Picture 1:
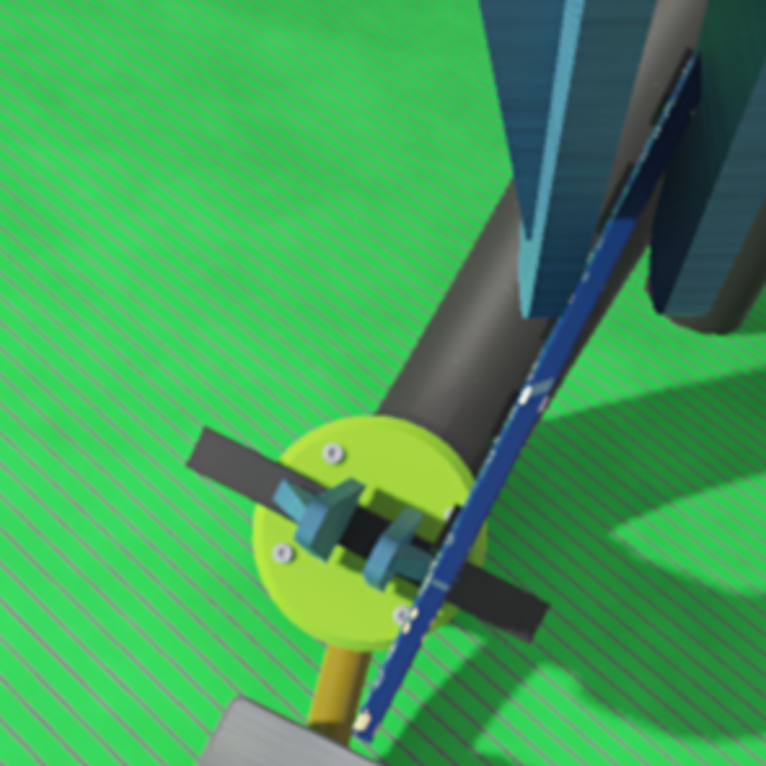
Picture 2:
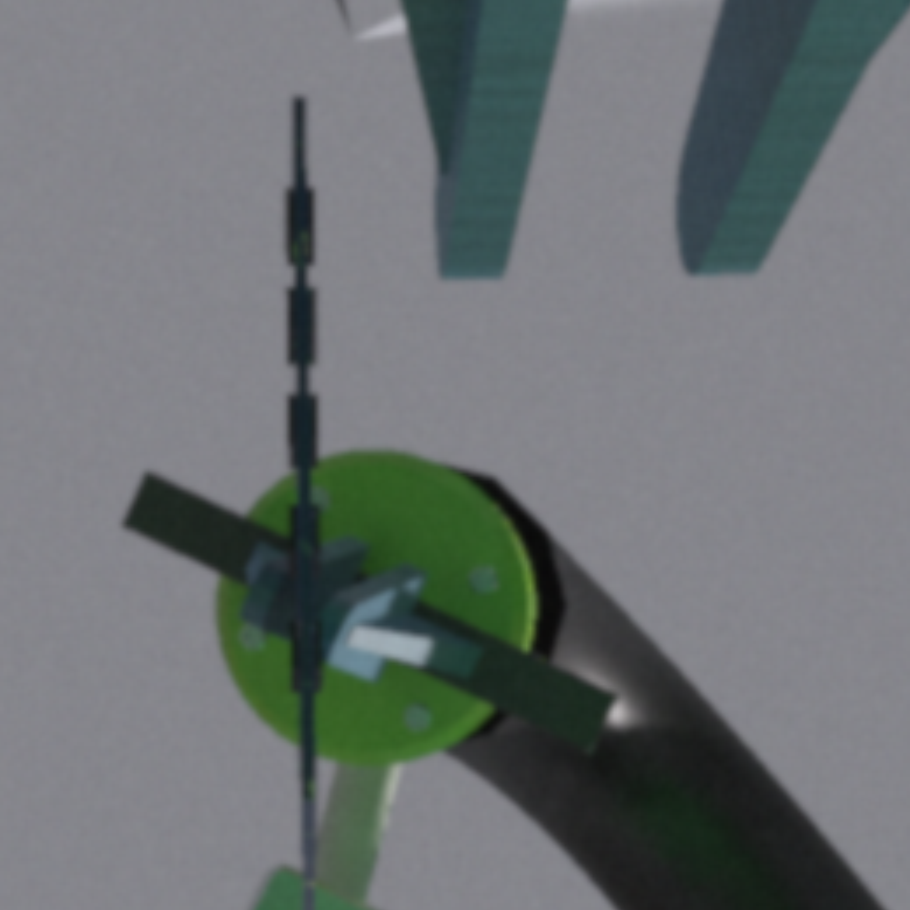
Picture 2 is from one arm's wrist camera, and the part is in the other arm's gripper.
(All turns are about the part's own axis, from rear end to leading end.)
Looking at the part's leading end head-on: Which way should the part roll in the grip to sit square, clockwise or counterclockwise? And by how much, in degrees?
Clockwise, 28°
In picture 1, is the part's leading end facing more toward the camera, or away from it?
Away
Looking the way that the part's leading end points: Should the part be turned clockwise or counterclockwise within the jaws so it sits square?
Counterclockwise
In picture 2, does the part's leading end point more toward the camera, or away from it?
Toward
